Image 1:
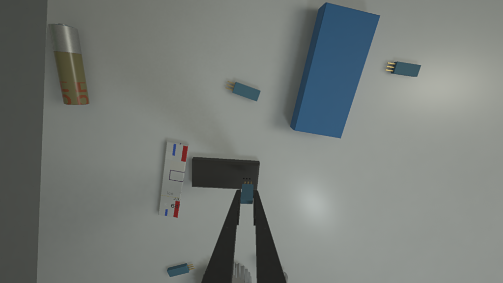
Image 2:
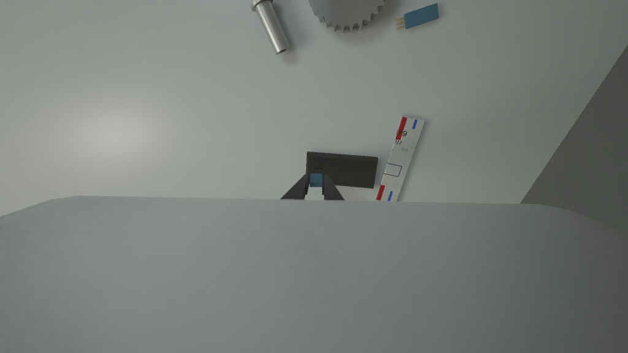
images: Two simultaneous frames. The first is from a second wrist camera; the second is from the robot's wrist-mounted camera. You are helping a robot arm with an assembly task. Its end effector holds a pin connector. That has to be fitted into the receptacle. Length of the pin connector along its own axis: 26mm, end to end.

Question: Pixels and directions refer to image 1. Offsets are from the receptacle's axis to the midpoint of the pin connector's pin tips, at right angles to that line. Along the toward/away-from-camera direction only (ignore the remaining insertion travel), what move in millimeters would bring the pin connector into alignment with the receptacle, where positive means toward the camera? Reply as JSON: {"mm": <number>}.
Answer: {"mm": -1.3}

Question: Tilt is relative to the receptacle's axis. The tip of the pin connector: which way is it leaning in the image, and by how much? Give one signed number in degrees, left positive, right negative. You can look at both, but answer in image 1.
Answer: -5°
